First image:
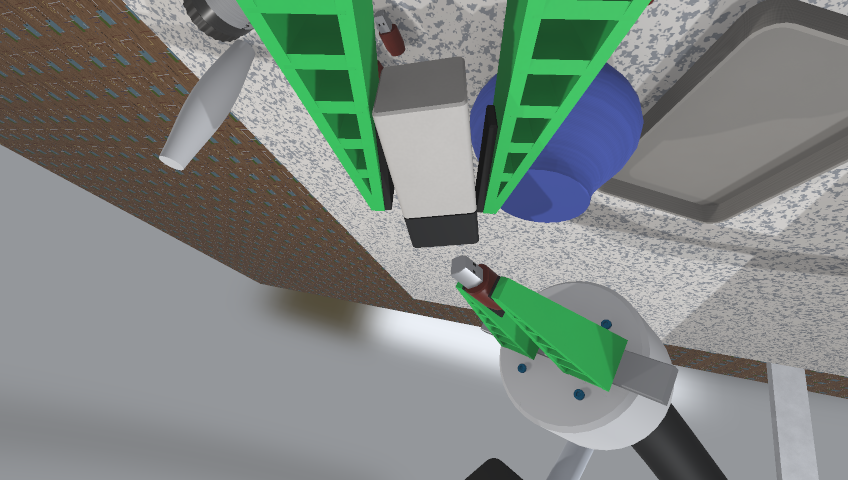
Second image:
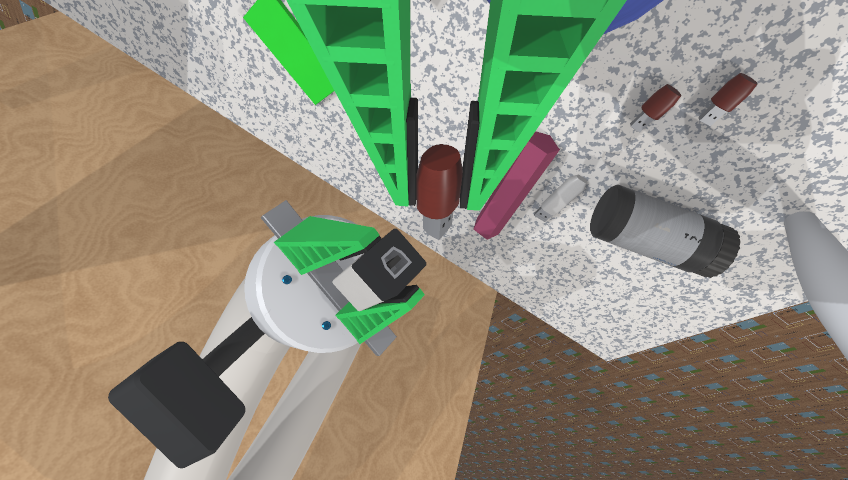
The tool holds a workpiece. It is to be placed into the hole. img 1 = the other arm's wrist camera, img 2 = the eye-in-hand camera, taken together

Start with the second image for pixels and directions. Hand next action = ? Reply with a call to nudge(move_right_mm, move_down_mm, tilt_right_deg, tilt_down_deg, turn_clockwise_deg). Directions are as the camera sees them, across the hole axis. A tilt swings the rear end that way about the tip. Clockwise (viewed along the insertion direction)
nudge(-2.1, 4.0, 24, 19, 4)
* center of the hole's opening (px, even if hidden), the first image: (445, 219)
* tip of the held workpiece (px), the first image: (458, 264)
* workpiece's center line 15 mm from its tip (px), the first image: (480, 281)
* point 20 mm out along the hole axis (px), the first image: (452, 256)
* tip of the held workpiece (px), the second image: (436, 228)
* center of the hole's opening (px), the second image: (395, 261)
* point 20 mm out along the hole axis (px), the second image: (416, 247)
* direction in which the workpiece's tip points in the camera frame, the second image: [-0.02, 0.62, 0.79]
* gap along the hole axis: 30.9 mm
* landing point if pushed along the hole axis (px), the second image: (400, 252)
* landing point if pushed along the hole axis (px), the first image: (449, 209)

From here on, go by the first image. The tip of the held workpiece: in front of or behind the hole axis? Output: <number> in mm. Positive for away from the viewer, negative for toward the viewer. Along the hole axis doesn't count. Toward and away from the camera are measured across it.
4.2

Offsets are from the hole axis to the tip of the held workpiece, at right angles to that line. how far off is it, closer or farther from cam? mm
farther, 4.2 mm

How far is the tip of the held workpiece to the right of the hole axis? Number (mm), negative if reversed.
1.8

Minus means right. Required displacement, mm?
1.8 mm
